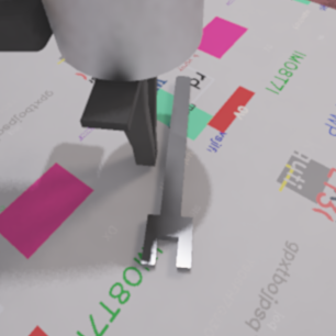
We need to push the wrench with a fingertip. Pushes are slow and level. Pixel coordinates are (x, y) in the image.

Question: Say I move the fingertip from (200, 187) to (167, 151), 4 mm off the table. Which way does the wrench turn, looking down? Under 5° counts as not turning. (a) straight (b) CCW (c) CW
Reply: a
